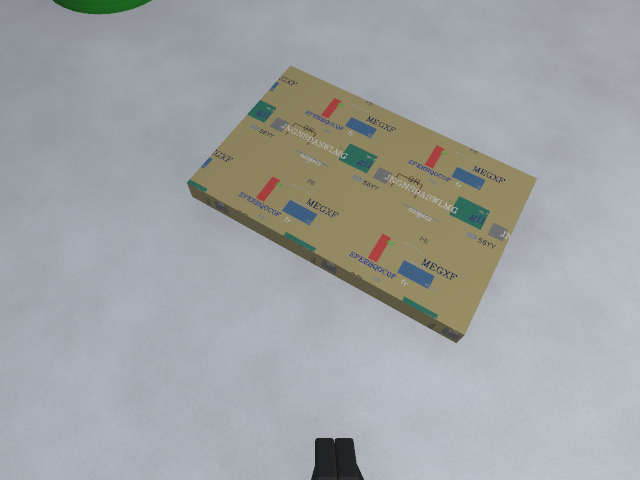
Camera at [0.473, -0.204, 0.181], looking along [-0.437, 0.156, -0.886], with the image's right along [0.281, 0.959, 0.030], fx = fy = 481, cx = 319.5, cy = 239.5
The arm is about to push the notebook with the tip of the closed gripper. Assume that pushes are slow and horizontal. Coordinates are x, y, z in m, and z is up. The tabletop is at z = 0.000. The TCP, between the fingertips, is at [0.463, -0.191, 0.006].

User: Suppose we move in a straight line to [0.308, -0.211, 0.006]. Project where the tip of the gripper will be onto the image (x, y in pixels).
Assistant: [194, 115]

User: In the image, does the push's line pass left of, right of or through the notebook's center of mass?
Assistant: Left of it

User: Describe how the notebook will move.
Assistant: It slides, and turns clockwise by about 20° (seen from above).
